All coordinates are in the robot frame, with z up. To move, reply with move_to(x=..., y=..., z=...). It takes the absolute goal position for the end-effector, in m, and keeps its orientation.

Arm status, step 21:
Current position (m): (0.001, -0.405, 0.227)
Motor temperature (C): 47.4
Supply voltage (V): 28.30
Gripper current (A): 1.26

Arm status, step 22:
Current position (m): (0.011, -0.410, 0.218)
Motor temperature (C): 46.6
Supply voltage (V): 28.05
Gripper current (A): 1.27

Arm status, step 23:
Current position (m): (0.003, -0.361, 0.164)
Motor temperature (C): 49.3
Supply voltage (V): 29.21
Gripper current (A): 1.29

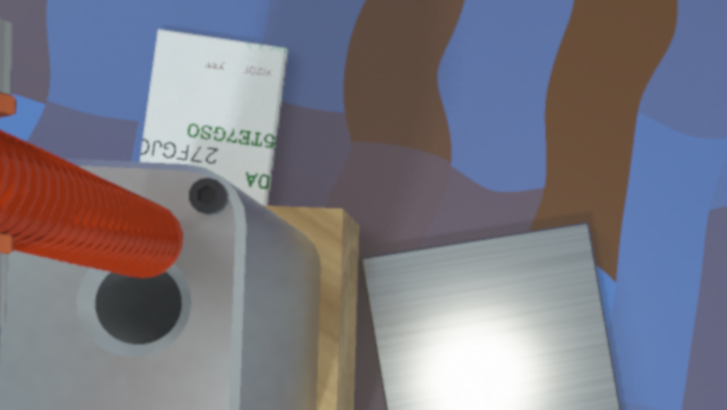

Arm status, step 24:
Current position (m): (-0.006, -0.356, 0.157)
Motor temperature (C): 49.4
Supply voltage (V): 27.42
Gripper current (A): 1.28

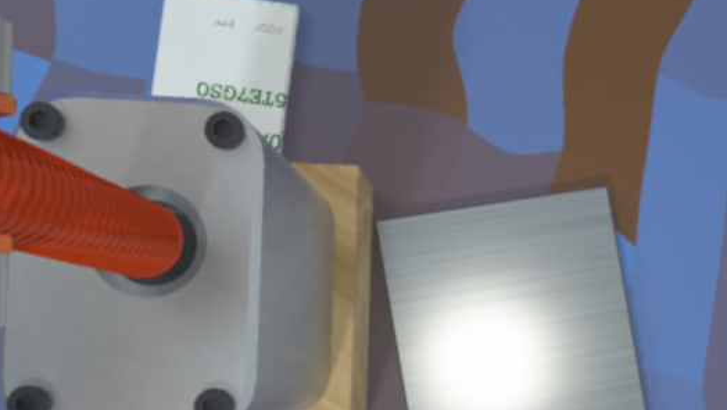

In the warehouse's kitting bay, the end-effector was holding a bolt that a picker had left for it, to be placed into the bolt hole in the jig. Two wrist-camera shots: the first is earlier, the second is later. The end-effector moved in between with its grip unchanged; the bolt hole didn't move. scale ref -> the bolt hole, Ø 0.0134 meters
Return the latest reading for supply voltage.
27.42 V
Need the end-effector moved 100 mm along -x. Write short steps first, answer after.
Now at (-0.006, -0.356, 0.157)
Move by (-0.100, 0.000, 0.000)
x: -0.006 - 0.100 = -0.106
y: -0.356 + 0.000 = -0.356
z: 0.157 + 0.000 = 0.157
Answer: move_to(x=-0.106, y=-0.356, z=0.157)
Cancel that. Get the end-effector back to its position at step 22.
move_to(x=0.011, y=-0.410, z=0.218)
